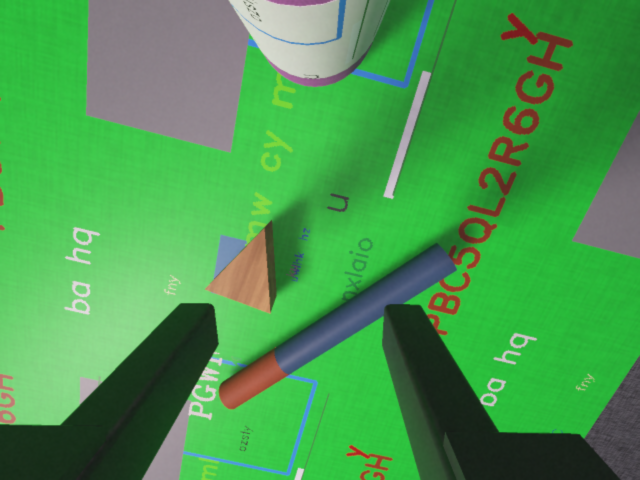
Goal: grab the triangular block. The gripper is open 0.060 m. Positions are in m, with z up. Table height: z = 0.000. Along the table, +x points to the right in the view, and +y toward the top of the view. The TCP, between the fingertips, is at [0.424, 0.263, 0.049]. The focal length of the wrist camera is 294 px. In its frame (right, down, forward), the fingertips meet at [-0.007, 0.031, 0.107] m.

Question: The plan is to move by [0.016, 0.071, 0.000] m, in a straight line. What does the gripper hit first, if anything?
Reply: Nothing
